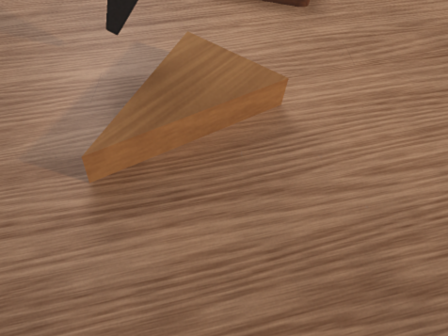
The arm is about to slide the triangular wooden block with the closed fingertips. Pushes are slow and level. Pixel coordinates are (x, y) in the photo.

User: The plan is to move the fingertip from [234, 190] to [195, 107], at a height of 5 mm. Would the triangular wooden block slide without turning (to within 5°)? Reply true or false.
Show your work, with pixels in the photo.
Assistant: In the photo, it goes mostly up.
The center of mass is at [192, 94]. Projected to the push's height, it's at [192, 101].
The push's line passes through the center of mass.
Pushing up, through the center of mass, slides it with almost no turn.
Answer: true
